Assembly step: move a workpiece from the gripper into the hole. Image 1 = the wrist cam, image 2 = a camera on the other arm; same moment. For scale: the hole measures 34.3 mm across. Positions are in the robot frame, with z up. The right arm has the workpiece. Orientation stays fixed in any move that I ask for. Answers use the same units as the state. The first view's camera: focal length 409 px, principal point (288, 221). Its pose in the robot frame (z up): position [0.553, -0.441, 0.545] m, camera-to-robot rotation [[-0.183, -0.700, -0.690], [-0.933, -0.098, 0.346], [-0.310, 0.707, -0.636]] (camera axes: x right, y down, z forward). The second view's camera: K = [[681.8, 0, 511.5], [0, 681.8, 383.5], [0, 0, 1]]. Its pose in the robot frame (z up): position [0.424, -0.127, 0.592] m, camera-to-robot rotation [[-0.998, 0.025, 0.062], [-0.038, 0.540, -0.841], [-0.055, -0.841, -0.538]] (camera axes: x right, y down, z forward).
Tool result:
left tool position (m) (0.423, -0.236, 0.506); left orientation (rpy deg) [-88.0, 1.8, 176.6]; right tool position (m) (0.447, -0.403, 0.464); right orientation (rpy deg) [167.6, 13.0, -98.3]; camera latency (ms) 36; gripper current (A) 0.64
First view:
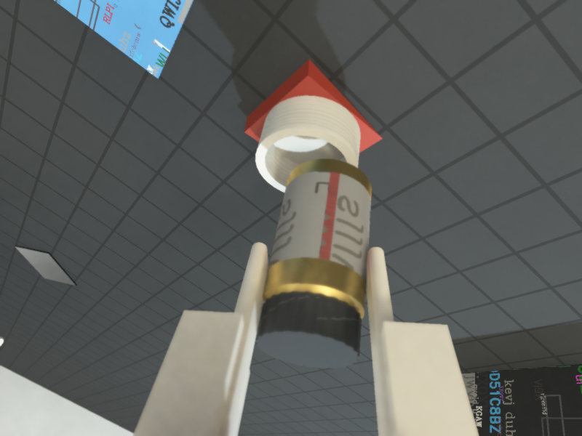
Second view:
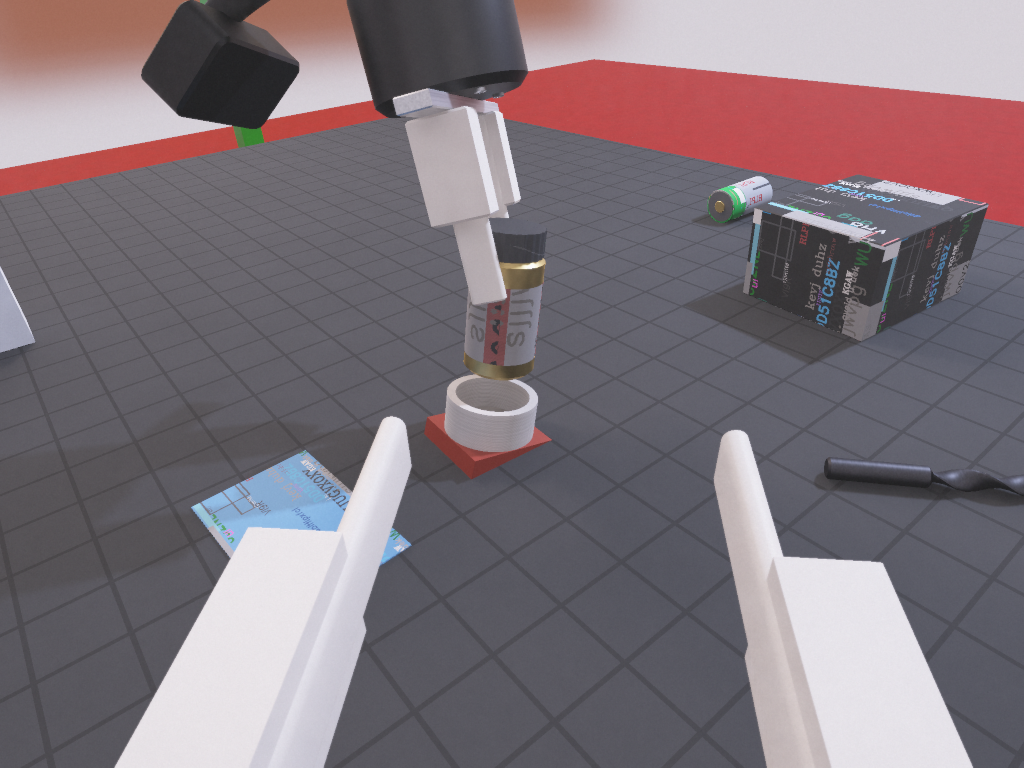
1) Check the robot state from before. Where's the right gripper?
(0.447, -0.403, 0.464)
